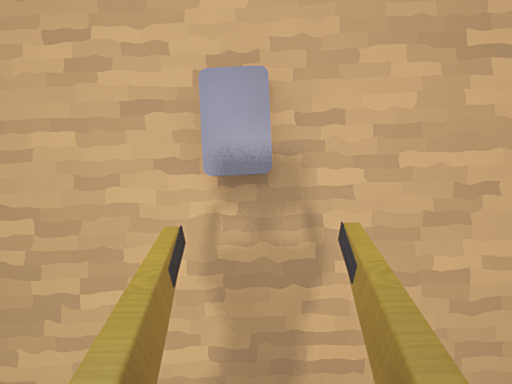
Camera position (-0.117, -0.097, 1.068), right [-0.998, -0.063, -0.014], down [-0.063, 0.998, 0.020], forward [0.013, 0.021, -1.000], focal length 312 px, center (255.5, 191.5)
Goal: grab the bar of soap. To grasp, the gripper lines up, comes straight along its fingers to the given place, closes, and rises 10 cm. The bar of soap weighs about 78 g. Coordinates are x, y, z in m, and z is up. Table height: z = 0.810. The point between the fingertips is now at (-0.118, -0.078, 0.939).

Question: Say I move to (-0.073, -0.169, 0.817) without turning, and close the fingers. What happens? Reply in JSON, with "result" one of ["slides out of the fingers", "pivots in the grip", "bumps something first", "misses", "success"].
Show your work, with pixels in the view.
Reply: Open fingertips: (171, 93) and (251, 90)
Their height above the table: 0.007 m
Way in: a finger hits the bar of soap at (251, 107).
Answer: {"result": "bumps something first"}
